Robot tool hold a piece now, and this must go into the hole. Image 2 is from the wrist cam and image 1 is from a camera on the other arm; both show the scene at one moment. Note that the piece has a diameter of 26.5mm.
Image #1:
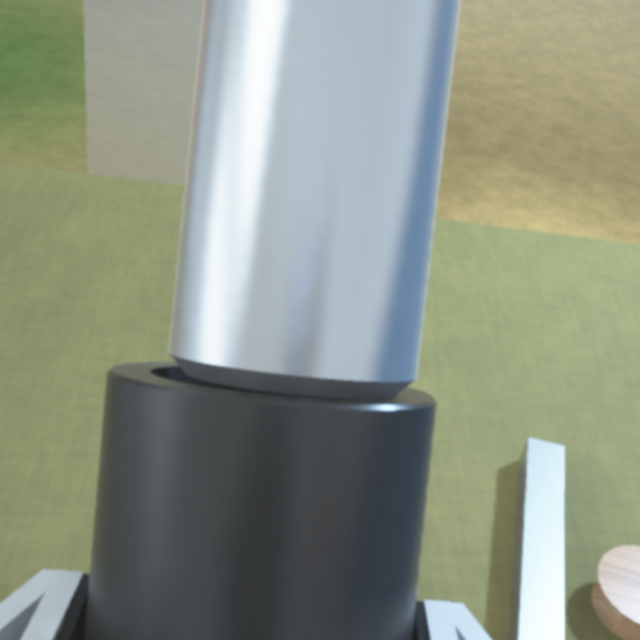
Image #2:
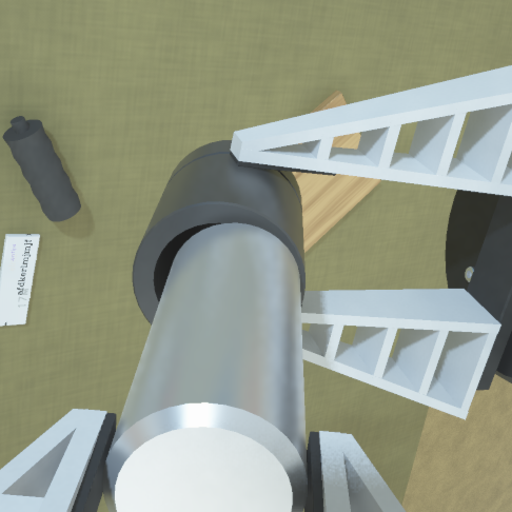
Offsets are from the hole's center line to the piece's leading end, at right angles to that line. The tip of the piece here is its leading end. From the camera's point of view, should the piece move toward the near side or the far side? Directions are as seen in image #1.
Toward the far side.
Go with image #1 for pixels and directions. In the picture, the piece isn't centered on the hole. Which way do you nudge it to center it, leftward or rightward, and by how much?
Leftward, 2 mm
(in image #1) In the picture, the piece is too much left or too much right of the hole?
Too much right
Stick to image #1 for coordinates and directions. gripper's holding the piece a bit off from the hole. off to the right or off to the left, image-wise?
to the right
